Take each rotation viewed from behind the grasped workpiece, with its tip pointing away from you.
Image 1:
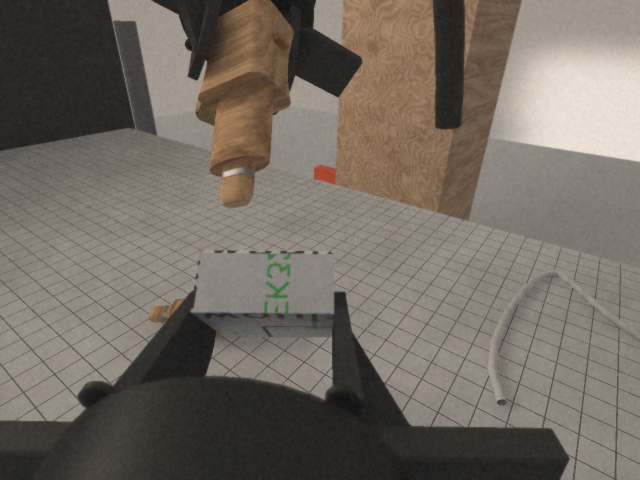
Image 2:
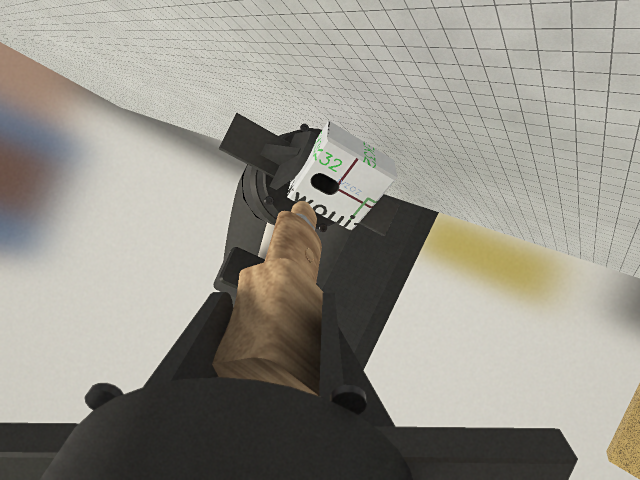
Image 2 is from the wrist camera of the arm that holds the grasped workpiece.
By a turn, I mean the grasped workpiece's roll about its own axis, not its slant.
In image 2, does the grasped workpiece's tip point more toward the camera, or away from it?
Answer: Away

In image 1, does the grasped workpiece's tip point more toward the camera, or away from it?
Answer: Toward

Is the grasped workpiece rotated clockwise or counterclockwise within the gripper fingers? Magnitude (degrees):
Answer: Counterclockwise, 29 deg

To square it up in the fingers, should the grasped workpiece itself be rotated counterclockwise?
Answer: No
